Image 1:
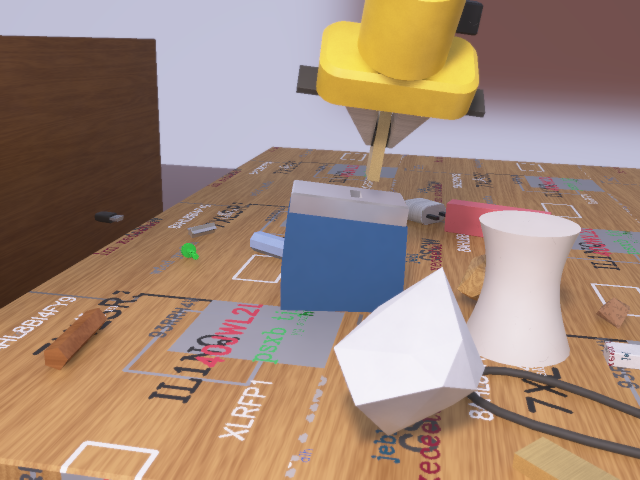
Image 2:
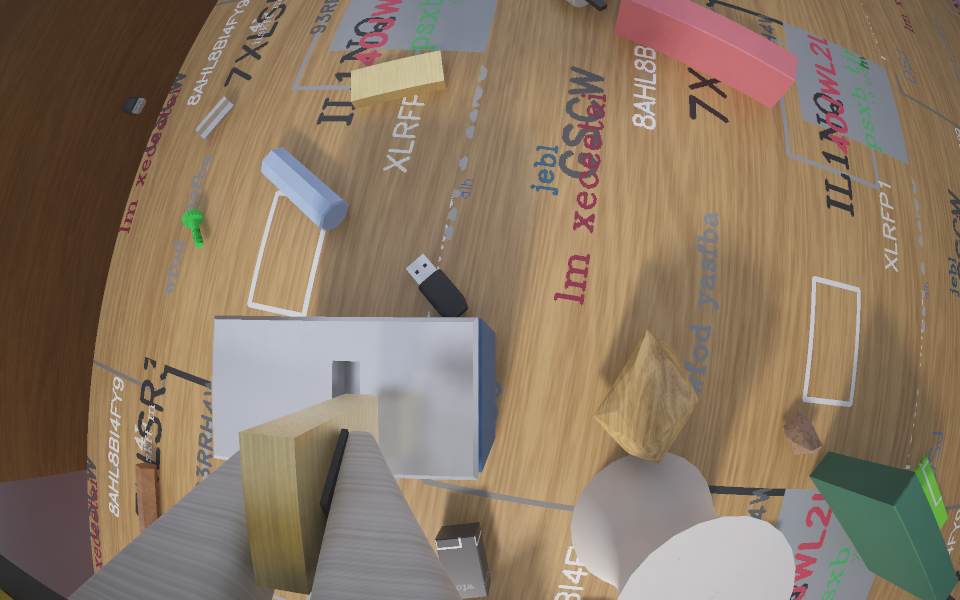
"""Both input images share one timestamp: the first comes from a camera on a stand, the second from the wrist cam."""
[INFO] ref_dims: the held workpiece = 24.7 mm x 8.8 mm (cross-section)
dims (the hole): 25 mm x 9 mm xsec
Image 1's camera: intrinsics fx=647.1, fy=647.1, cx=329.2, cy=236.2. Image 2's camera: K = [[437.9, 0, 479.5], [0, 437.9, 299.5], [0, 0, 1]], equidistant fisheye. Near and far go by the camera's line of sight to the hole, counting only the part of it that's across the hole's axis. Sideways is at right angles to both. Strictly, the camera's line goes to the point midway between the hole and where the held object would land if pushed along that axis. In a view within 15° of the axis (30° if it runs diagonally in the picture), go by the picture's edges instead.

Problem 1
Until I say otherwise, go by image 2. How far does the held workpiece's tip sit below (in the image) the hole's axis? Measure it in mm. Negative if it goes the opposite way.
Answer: 11.9
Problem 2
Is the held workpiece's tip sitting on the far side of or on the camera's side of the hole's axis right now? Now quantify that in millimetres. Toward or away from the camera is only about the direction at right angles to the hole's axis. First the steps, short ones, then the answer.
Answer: Image 2: leading end at [362, 440], hole at [345, 401]
Image 1: leading end at [372, 177], hole at [355, 193]
Let g be the gap along the axis, d the offset away from image 2's camera, and s the offset downward in image 2
s ≈ 11.9 mm
In image 2 it looks -1.4 mm out along the axis: 0.31 g + 0.94 d - 0.13 s = -1.4
In image 1 it looks 14.8 mm out along the axis: 0.98 g - 0.11 d - 0.19 s = 14.8
Solving: g = 16.8 mm, d = -5.4 mm
So: Camera's side, 5.4 mm
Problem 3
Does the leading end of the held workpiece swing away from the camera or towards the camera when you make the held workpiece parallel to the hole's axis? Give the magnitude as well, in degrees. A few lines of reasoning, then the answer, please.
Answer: If it were straight, the held workpiece would be seen about 18° from end-on
It's seen about 18° from end-on
Its back end leans 18 - 18 = 0°
So: 0°
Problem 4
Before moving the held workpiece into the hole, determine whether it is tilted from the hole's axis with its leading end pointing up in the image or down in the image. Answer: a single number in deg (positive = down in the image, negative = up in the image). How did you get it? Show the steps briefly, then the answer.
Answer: Leading end at [362, 440]
50 mm back along its center line: [291, 501]
If it were straight, that would be at [281, 489]
The difference has a component of 14.5 px down in the image
At about 6.31 px/mm, that's 14.5 / 6.31 = 2.3 mm
Its back end leans asin(2.3 / 50) = 3° that way, so its leading end points up in the image
So: -3
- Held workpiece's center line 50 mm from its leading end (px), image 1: [384, 113]
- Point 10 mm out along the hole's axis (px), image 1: [357, 181]
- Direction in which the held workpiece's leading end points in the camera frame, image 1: [-0.16, 0.93, 0.32]
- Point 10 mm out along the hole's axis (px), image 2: [335, 404]
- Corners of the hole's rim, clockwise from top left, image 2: [332, 360], [360, 361], [360, 442], [332, 440]
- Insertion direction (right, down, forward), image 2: [0.00, 0.15, 0.99]
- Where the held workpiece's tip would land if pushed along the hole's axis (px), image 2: [376, 430]
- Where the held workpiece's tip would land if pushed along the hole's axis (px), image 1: [368, 197]
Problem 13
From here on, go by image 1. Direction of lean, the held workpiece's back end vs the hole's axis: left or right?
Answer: Right
